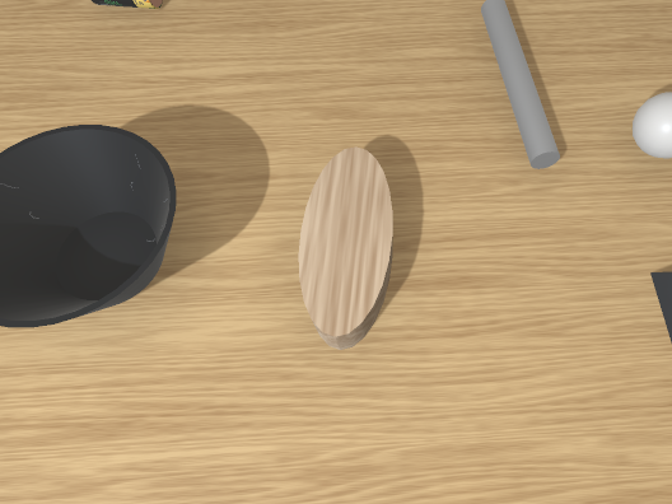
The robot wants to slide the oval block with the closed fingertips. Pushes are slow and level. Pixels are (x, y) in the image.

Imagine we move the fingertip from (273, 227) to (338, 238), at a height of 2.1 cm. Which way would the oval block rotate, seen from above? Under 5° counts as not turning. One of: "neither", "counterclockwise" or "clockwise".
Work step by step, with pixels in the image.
In the image, it goes mostly right.
The center of mass is at (348, 243). Projected to the push's height, it's at (347, 239).
The push's line passes through the center of mass.
Pushing right, through the center of mass, slides it with almost no turn.
Answer: neither
